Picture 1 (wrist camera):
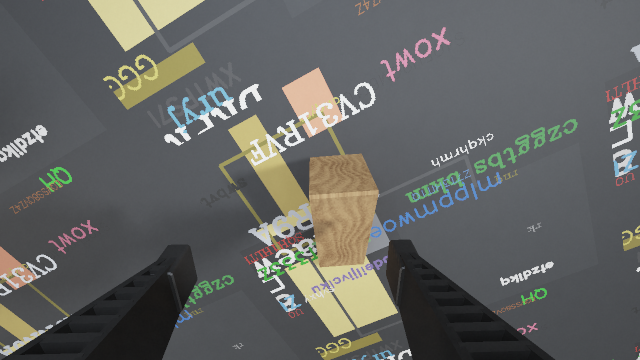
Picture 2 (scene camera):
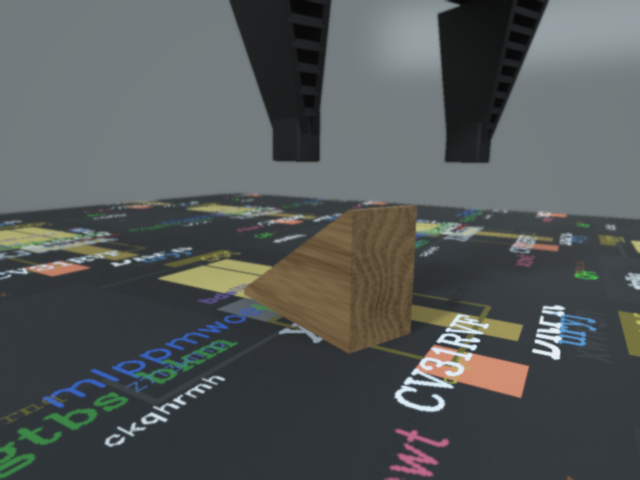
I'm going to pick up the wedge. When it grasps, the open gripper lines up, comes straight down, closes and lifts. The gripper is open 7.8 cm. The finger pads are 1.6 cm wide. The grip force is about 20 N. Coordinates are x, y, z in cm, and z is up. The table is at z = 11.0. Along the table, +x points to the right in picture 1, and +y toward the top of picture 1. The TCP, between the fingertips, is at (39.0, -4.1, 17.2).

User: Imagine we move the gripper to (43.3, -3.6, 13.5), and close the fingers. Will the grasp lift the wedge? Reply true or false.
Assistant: true

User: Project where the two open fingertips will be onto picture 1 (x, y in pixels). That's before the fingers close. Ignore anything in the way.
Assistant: (304, 207) and (455, 204)
